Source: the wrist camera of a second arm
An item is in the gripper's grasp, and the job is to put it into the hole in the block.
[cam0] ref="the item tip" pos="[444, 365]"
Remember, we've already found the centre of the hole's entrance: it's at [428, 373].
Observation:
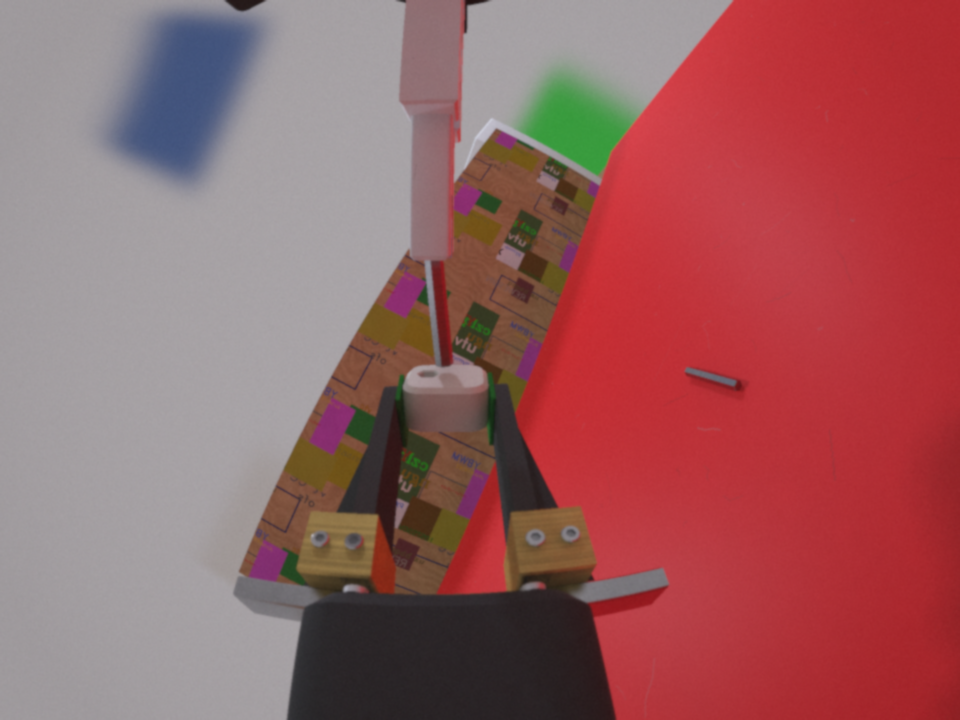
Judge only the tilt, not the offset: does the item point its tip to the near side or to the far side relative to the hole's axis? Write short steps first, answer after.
If it were straight, the item would be seen about 70° from end-on
It's seen about 75° from end-on
Its back end leans 75 - 70 = 5° to the far side, so its tip points to the near side
Final answer: near side
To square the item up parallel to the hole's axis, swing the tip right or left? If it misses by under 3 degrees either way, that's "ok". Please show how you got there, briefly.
Tip at [444, 365]
30 mm back along its center line: [436, 282]
If it were straight, that would be at [443, 282]
The difference has a component of 7.1 px left
At about 2.9 px/mm, that's 7.1 / 2.9 = 2.4 mm
Its back end leans asin(2.4 / 30) = 5° that way, so its tip points right
Final answer: left
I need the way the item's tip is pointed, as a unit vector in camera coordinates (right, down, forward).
[0.08, 0.96, 0.25]
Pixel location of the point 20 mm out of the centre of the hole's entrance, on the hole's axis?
[426, 319]
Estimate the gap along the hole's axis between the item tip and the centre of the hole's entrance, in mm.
2.7 mm
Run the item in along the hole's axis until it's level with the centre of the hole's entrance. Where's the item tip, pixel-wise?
[445, 372]
